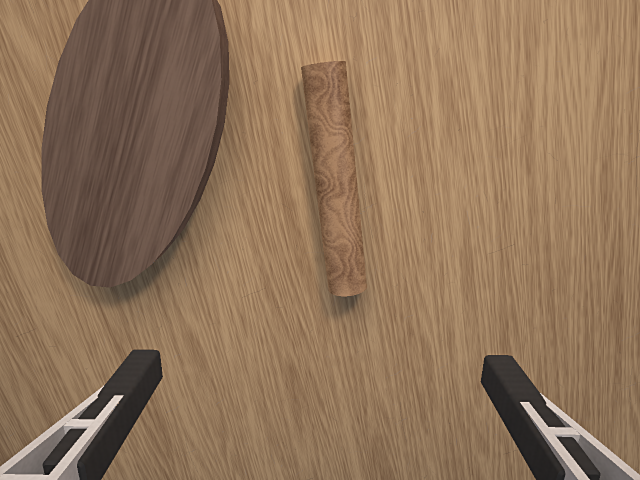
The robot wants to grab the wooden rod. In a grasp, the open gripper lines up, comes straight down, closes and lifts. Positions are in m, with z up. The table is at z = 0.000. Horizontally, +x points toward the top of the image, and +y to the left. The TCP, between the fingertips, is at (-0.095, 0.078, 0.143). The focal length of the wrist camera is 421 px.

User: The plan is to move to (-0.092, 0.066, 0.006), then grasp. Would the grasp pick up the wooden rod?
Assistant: Yes.

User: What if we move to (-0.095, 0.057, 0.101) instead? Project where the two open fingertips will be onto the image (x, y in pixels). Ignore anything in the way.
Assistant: (259, 299) and (498, 302)

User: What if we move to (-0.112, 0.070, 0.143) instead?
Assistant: (197, 415) and (504, 420)

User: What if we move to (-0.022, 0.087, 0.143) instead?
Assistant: (85, 86) and (477, 90)

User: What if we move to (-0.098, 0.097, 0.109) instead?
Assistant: (144, 317) and (392, 321)

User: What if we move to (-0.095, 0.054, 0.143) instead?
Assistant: (247, 364) and (568, 369)

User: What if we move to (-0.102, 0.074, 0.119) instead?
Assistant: (203, 341) and (466, 345)

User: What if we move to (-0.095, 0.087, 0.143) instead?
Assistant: (130, 363) and (449, 368)
